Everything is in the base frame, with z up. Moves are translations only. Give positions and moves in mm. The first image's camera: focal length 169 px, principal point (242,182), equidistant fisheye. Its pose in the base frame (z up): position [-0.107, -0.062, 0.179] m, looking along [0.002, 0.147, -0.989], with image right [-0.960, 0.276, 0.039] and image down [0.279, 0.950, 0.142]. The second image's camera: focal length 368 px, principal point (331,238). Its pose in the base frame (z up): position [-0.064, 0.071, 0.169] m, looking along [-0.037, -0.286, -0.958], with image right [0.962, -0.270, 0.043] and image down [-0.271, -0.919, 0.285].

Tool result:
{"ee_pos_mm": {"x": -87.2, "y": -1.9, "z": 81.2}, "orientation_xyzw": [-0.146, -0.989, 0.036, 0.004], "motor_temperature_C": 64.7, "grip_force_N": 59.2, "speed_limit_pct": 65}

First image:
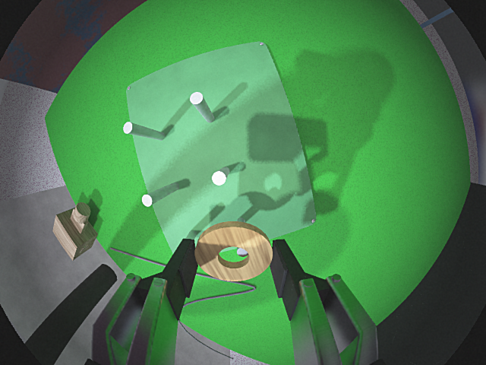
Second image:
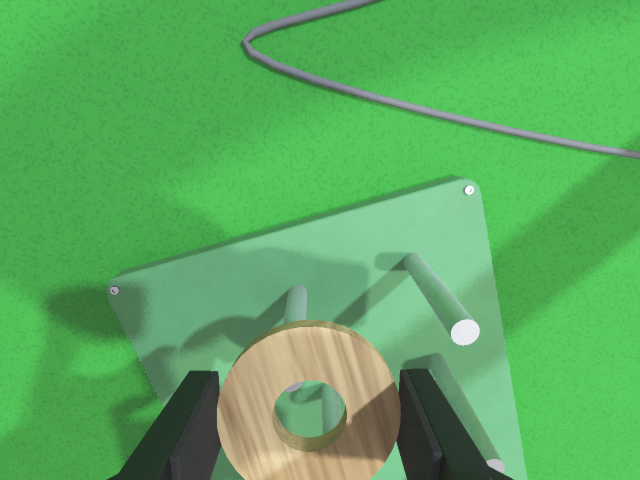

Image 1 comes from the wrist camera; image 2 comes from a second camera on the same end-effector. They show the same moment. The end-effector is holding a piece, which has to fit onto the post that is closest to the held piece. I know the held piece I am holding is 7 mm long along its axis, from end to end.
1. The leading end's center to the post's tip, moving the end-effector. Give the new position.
{"x": -92.4, "y": 3.7, "z": 75.4}
